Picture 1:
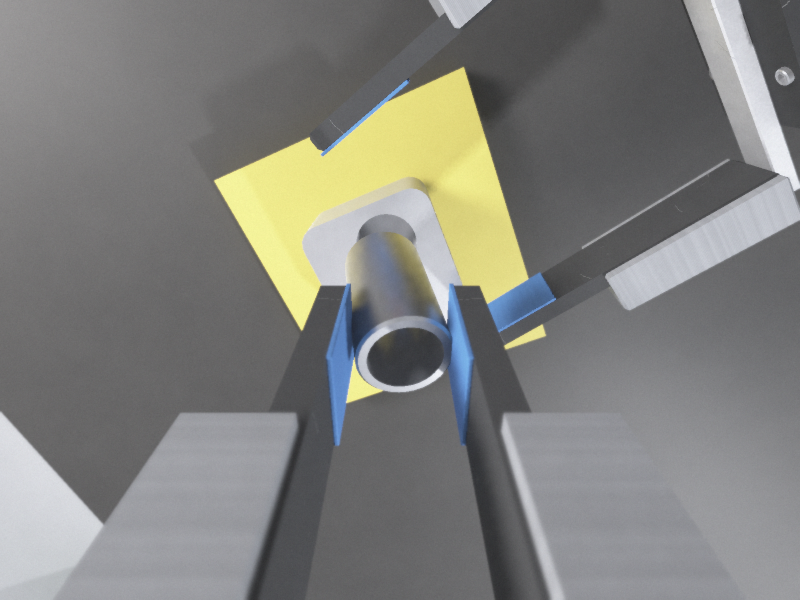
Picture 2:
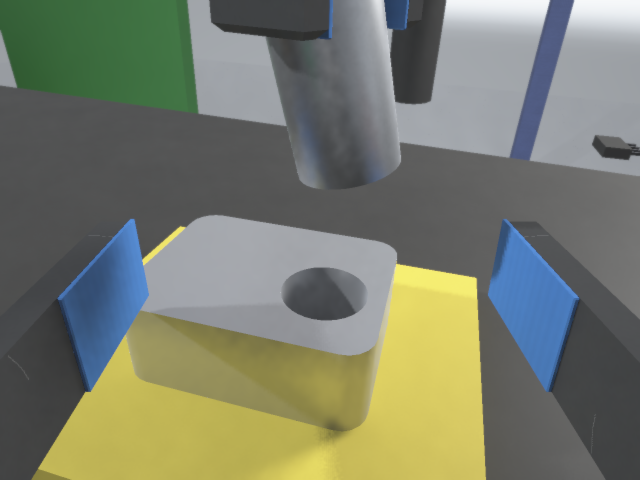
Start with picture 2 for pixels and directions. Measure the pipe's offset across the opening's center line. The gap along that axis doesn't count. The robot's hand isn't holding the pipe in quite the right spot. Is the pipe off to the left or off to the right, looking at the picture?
It's off to the right.

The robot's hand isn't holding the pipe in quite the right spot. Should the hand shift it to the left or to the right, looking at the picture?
It should shift it to the left.

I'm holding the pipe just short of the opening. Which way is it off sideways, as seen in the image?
Right.

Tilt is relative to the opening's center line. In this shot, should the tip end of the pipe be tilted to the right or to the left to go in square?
It should be tilted to the left.

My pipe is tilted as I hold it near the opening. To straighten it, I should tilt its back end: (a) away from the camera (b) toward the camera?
a

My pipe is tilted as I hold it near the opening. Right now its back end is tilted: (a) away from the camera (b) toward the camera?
b

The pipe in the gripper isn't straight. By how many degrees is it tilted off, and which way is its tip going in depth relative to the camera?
2°, tip away from the camera

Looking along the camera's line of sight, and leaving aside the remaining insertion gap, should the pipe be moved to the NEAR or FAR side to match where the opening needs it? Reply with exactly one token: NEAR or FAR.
FAR

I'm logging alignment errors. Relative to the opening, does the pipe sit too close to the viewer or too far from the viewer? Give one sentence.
It sits too close to the viewer.
